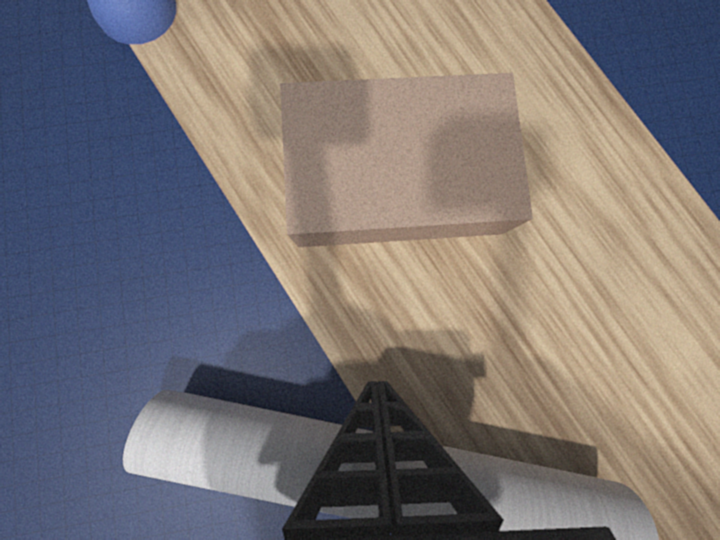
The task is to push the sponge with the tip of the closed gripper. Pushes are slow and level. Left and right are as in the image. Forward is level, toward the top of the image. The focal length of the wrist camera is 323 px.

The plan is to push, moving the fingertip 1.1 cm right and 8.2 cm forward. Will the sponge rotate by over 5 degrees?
No

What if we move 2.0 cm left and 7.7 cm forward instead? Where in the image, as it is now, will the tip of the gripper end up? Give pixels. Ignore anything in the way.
(328, 203)

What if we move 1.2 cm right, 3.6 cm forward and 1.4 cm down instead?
(399, 299)

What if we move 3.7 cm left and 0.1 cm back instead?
(284, 391)

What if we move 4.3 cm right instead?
(483, 388)

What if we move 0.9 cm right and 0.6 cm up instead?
(402, 392)
